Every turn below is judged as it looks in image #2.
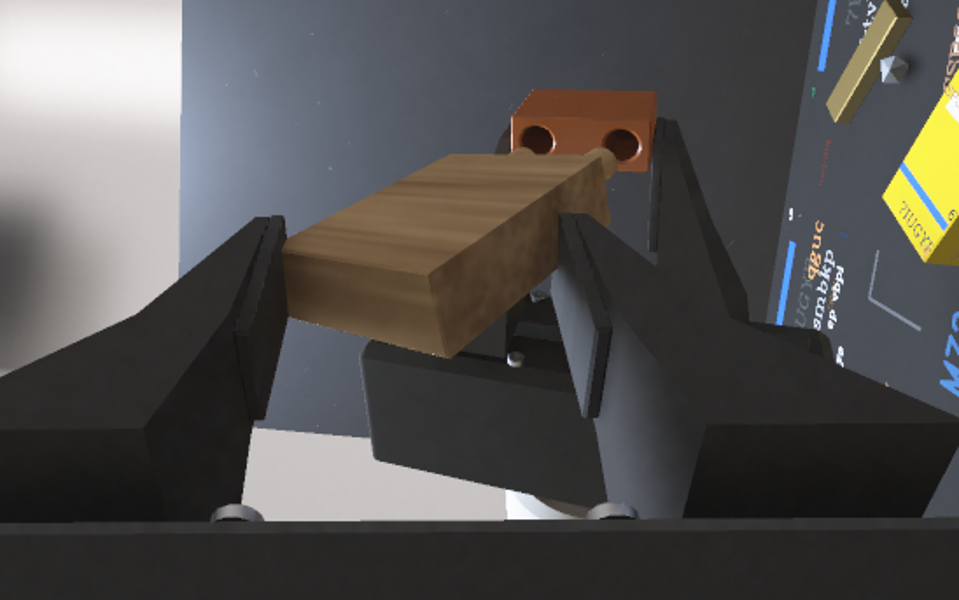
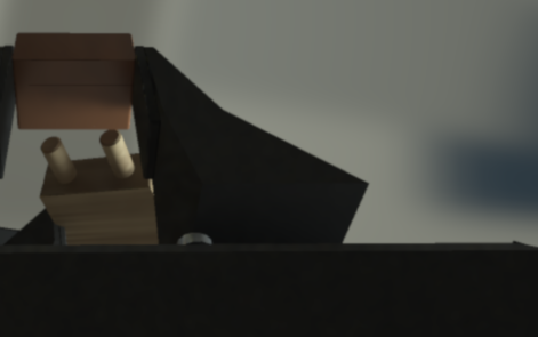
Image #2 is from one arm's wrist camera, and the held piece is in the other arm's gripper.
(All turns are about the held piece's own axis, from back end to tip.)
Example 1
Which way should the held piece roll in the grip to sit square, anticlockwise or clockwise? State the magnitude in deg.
14 degrees anticlockwise
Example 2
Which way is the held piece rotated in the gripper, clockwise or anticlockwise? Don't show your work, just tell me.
clockwise
